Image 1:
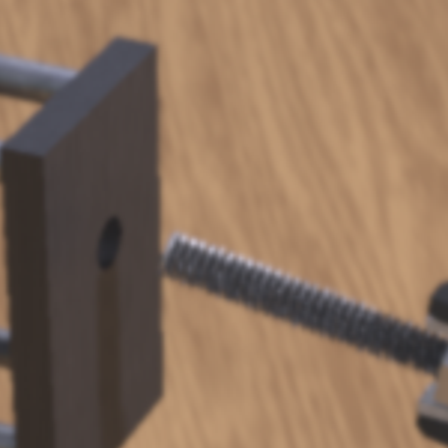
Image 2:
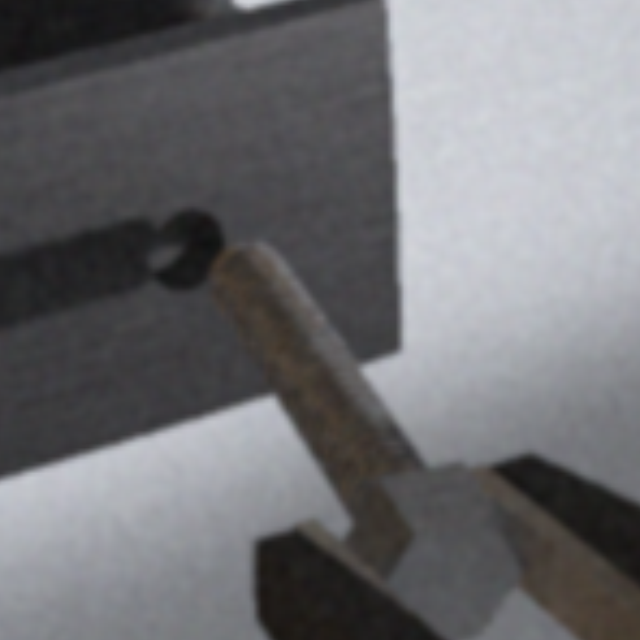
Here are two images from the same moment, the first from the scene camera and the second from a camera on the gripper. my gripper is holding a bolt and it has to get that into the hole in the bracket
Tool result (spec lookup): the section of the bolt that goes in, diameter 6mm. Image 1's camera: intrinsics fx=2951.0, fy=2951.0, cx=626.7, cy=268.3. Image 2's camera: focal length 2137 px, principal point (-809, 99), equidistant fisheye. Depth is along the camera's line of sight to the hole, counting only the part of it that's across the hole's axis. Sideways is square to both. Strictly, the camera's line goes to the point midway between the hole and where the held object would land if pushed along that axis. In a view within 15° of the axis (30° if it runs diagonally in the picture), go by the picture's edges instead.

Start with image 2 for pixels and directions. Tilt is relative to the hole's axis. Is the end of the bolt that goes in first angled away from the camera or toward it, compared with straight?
away
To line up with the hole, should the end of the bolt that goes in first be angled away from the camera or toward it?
toward
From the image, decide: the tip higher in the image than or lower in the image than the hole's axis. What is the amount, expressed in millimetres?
Higher, 0.8 mm
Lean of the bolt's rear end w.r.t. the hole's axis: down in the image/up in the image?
Down
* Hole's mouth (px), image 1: (109, 243)
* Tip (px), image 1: (167, 253)
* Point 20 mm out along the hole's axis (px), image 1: (264, 277)
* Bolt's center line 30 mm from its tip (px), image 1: (403, 343)
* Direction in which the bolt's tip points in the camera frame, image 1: [-0.93, -0.35, 0.04]
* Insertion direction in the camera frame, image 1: [-0.95, -0.21, 0.22]
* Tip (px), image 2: (244, 275)
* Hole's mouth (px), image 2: (187, 250)
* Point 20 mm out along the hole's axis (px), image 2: (323, 340)
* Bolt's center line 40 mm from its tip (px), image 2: (441, 575)
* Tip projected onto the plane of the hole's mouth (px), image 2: (194, 243)
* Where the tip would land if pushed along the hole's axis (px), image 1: (107, 240)
